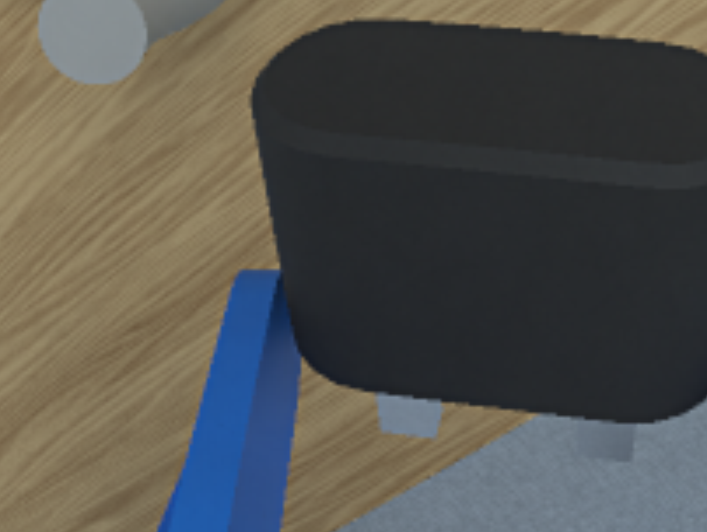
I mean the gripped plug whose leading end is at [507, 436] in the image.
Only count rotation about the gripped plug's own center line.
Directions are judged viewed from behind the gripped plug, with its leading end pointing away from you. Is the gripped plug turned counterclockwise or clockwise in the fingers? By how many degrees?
9° clockwise
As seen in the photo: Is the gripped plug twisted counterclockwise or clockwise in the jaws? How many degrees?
9° clockwise
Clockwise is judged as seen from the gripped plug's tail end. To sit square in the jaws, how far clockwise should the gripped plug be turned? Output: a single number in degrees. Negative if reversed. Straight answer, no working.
-9
